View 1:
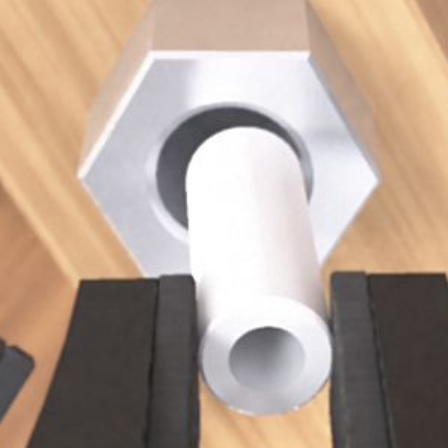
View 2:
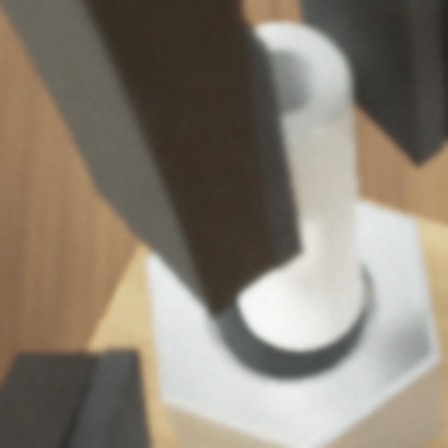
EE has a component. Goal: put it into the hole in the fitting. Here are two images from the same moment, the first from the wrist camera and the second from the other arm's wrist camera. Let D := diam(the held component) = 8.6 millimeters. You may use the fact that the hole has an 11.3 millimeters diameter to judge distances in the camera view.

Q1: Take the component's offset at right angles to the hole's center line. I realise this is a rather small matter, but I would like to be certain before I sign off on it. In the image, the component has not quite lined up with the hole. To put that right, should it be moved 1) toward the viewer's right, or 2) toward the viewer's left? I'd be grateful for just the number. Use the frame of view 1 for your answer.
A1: 2
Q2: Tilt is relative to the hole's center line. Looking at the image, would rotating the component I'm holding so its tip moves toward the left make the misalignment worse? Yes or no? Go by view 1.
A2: Yes
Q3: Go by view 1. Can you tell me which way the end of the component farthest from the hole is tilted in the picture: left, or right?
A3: Right
